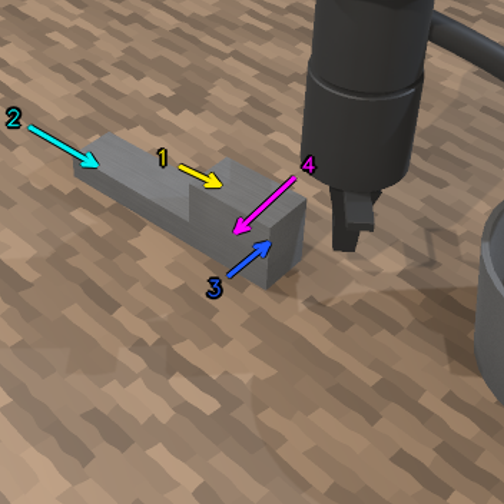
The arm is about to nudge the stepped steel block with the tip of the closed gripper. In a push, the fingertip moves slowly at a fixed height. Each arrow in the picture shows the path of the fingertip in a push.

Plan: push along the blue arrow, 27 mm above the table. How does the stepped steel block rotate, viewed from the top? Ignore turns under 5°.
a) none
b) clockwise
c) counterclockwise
c
